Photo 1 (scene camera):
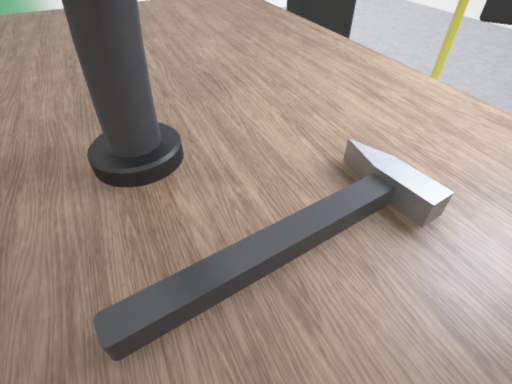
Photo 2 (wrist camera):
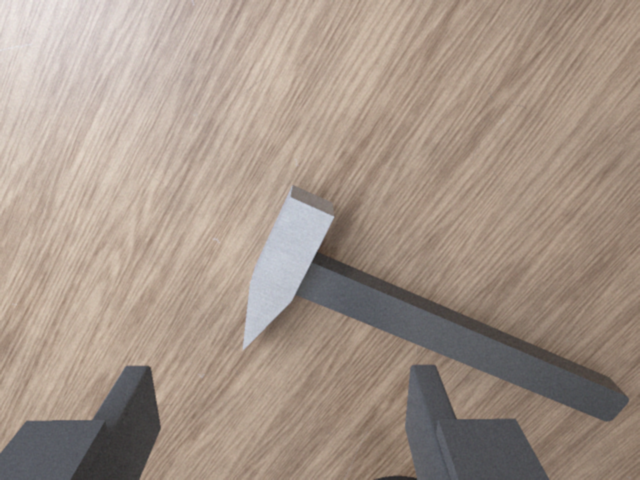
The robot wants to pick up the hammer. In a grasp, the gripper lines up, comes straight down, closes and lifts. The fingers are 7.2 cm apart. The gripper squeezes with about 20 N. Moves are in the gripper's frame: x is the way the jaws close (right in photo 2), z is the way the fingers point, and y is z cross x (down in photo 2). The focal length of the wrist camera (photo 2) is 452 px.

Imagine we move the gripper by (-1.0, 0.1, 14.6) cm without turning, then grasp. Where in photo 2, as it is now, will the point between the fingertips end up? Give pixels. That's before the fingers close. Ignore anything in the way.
(282, 225)

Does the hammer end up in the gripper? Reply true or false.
true

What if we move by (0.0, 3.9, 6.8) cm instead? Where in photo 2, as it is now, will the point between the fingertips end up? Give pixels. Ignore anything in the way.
(295, 362)
